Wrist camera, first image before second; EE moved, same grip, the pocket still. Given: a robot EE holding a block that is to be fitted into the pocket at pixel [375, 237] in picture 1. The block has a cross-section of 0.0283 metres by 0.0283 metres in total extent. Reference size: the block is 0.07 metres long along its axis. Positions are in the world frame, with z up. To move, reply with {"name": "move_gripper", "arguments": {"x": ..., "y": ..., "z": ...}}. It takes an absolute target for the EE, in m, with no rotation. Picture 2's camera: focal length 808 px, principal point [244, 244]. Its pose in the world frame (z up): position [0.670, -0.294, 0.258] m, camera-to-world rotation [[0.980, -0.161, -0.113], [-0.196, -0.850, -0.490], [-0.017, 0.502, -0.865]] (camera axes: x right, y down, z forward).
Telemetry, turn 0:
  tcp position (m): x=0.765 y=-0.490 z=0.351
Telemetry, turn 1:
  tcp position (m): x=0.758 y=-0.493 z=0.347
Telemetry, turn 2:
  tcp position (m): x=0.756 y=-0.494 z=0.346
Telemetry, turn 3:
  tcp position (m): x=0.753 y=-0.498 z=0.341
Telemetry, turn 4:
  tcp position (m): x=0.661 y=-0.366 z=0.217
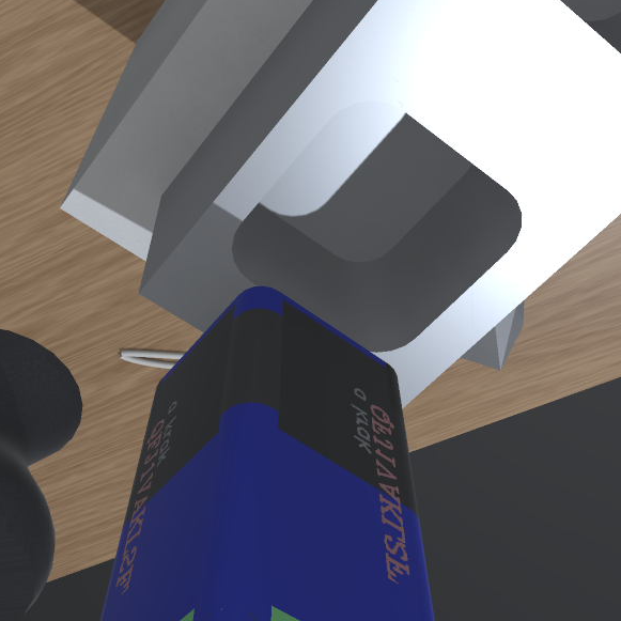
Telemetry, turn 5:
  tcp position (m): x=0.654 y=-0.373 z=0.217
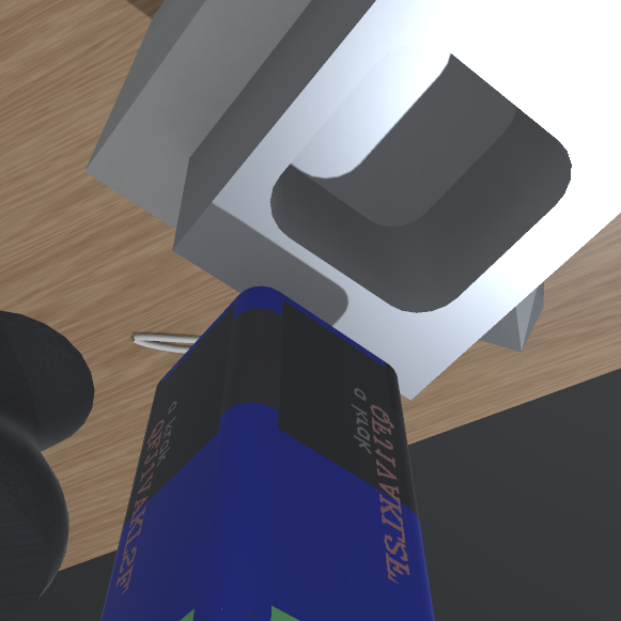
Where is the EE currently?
x=0.654 y=-0.373 z=0.217
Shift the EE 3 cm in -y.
{"name": "move_gripper", "arguments": {"x": 0.654, "y": -0.403, "z": 0.217}}
